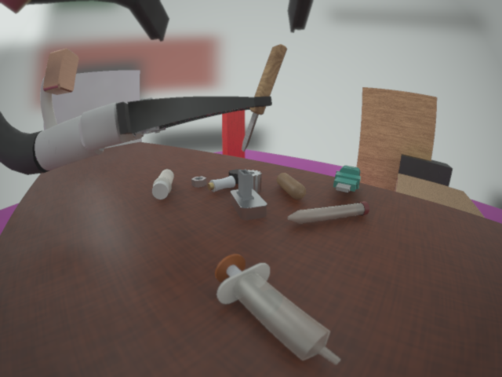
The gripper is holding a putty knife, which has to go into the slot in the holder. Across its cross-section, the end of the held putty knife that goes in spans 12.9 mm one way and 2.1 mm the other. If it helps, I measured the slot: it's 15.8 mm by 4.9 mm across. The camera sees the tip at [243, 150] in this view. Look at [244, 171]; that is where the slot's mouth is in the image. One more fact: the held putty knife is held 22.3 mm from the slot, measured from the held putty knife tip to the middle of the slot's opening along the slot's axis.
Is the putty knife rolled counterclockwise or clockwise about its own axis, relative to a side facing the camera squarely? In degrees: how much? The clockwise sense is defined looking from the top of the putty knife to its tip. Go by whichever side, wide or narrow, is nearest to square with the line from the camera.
Can't tell exactly from this view: somewhere between 9° clockwise and 28° counterclockwise. I'd look again from closer, or from another side.
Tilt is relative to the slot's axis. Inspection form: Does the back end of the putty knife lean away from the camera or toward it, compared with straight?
The back end leans 4° toward the camera.
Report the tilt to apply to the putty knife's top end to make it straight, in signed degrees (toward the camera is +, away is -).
-4°
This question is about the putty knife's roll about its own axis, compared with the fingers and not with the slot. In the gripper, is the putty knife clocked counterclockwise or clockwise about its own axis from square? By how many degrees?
Can't tell exactly from this view: probably between 11° clockwise and 27° counterclockwise. A closer look or another angle would help.
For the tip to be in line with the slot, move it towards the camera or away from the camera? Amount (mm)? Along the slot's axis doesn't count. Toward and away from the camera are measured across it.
Hard to tell from this view: probably between 6.0 mm towards and 11.0 mm away. I'd look again from closer, or from another side.
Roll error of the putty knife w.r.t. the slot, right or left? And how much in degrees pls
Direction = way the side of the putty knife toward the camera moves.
Hard to tell from this view: somewhere between 13° left and 24° right. I'd look again from closer, or from another side.
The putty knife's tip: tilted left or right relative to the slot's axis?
left
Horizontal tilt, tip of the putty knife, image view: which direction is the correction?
Right
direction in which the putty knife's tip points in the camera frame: [-0.32, 0.87, 0.37]
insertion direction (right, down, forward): [-0.01, 0.94, 0.34]
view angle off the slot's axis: 75°
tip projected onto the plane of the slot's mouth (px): [243, 171]
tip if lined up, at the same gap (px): [244, 150]
